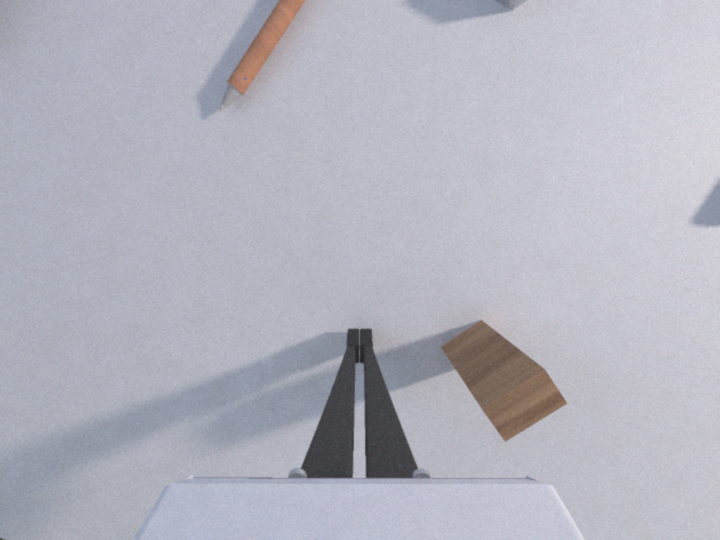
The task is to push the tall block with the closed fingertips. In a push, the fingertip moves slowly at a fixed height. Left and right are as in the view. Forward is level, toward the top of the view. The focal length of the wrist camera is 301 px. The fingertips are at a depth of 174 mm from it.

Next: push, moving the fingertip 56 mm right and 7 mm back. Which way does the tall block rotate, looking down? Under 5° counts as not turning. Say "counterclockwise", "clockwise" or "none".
counterclockwise

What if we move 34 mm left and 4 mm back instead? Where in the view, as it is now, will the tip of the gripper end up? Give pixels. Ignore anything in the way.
[301, 345]

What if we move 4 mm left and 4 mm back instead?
[352, 343]
